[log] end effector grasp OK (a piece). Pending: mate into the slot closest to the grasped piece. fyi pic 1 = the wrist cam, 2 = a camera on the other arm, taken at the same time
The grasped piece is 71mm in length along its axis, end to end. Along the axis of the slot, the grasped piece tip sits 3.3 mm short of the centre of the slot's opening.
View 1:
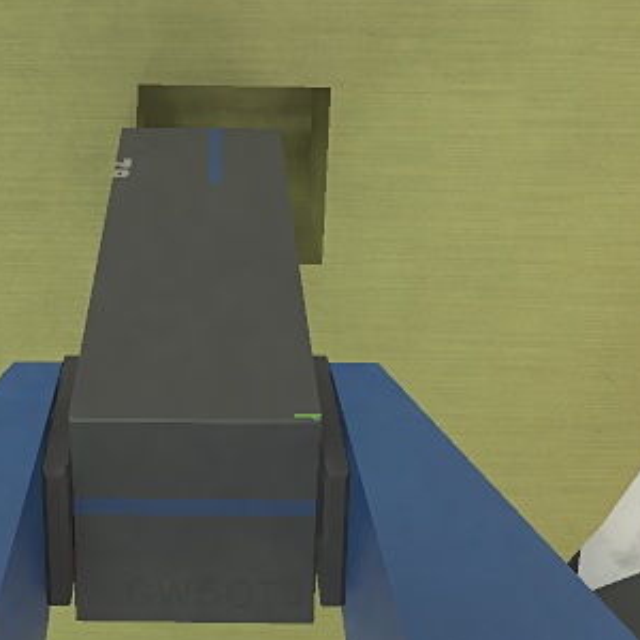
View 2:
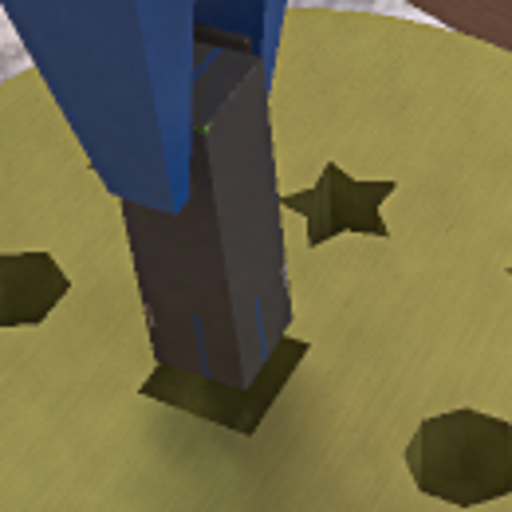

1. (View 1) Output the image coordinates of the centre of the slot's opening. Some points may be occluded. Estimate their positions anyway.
[231, 176]

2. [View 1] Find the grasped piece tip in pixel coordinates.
[200, 199]

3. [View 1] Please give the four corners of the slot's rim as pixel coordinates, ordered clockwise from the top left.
[137, 84], [331, 87], [322, 264], [136, 261]

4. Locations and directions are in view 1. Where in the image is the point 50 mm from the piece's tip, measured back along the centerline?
[197, 393]

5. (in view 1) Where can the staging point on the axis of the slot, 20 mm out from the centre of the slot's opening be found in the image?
[235, 231]

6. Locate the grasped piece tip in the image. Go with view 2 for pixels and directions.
[224, 340]

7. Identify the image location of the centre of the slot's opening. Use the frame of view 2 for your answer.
[224, 368]

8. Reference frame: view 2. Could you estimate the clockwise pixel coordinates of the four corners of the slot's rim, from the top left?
[201, 305], [311, 344], [250, 436], [137, 392]

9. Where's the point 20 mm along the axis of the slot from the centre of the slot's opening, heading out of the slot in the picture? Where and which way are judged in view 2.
[216, 306]

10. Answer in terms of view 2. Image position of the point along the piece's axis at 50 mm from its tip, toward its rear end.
[195, 165]

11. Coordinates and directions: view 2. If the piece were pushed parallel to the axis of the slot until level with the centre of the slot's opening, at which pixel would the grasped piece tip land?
[225, 350]

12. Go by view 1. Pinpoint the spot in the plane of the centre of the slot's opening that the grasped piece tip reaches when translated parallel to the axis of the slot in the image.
[200, 190]

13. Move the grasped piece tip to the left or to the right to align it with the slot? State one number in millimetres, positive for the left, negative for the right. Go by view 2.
1

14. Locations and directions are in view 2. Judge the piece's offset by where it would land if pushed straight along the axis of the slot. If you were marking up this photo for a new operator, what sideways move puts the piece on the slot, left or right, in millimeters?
Left, 1 mm

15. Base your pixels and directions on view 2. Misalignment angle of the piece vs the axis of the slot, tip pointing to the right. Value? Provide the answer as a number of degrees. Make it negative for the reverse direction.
1

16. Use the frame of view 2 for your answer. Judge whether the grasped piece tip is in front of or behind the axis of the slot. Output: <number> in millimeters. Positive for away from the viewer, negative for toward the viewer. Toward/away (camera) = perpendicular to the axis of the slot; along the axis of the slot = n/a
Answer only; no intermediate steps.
5

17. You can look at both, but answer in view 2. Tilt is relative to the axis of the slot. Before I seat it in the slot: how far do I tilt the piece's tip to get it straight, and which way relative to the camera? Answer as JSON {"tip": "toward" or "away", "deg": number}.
{"tip": "away", "deg": 2}

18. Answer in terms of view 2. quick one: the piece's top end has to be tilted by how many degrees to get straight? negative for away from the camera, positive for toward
+2°

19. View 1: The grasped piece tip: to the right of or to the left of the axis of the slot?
Left

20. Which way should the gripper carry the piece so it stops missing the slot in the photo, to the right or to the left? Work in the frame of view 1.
It should carry it to the right.

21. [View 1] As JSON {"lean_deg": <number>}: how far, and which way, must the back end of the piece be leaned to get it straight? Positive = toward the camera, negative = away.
{"lean_deg": 2}

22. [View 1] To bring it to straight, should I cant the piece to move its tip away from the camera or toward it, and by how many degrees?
Tip away from the camera, 2°
